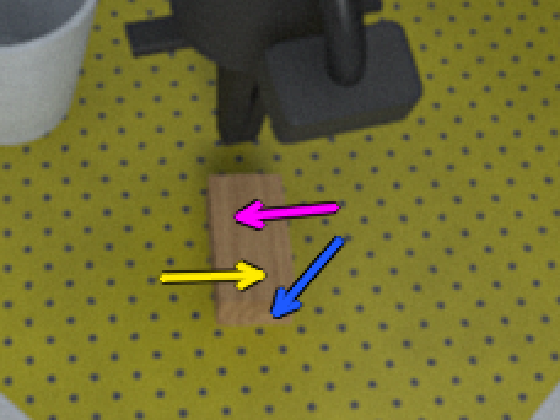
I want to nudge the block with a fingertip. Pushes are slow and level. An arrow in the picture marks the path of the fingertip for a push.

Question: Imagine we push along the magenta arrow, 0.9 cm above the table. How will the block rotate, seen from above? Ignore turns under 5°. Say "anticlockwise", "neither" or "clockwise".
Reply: anticlockwise
